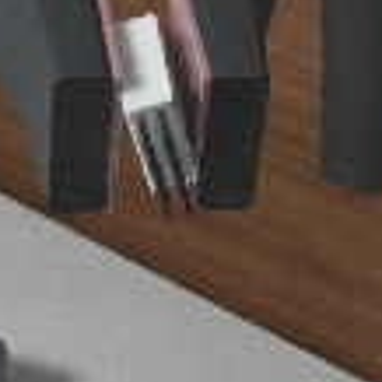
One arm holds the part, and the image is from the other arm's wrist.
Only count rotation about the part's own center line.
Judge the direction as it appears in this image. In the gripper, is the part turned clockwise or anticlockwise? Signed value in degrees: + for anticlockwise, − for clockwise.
19
